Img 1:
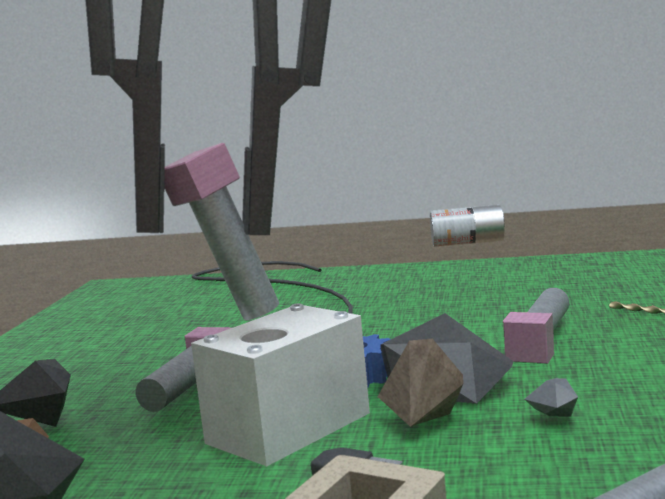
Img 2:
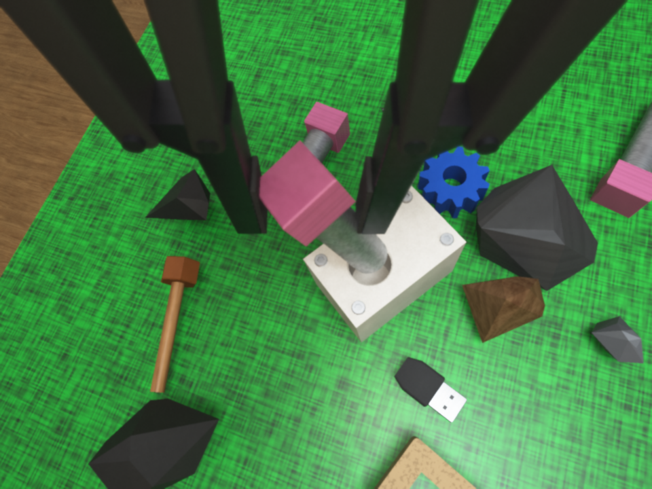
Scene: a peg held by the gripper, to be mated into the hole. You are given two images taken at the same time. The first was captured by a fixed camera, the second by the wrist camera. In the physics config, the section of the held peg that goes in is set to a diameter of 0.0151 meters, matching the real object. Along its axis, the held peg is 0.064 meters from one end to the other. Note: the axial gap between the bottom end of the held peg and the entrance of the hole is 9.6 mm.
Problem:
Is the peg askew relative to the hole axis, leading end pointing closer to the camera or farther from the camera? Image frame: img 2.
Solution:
Closer
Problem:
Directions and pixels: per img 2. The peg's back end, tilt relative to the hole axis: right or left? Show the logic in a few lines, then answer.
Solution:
Leading end at (368, 255)
50 mm back along its center line: (313, 203)
If it were straight, that would be at (363, 200)
The difference has a component of 50.6 px left
At about 3.39 px/mm, that's 50.6 / 3.39 = 14.9 mm
Its back end leans asin(14.9 / 50) = 17° that way, so its leading end points right
Final answer: Left
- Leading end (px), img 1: (261, 310)
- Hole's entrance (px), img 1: (264, 334)
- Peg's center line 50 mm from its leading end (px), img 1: (206, 191)
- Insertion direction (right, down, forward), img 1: [0.10, 0.97, 0.21]
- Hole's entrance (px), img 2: (369, 263)
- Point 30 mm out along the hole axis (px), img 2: (367, 237)
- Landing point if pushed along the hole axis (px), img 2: (369, 262)
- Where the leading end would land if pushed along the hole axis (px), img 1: (264, 334)
